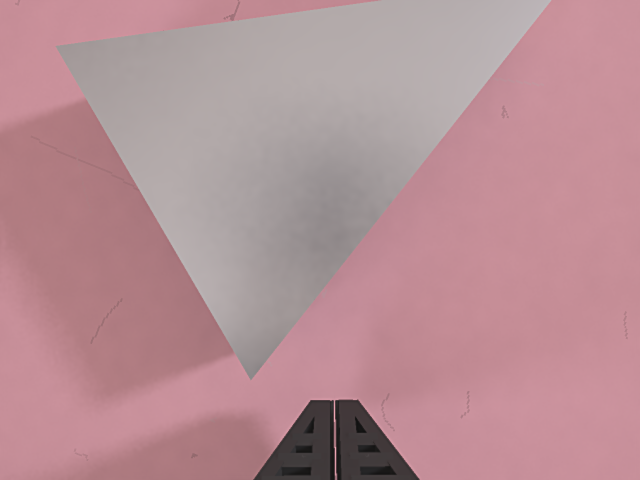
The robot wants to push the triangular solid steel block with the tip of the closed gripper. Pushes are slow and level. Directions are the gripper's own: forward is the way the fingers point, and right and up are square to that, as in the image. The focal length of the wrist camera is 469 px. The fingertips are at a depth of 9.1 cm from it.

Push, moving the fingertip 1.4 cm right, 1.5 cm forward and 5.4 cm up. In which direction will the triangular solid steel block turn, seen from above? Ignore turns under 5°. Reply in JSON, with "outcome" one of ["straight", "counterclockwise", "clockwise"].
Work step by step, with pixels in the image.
The push goes from (334, 432) to (402, 138).
In the image, it goes mostly up.
The center of mass is at (294, 148).
The push's line passes right of the center of mass.
Pushing up, right of the center of mass, turns it counterclockwise.
Answer: {"outcome": "counterclockwise"}

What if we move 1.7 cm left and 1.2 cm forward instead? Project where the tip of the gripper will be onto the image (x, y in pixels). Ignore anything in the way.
(254, 394)
